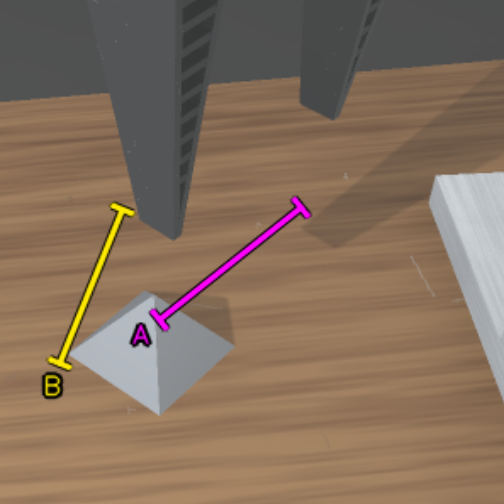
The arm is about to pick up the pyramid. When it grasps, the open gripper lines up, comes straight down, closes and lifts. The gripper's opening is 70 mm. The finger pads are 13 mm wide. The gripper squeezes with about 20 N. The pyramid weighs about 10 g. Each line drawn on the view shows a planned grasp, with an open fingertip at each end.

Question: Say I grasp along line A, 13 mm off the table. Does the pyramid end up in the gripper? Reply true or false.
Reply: false
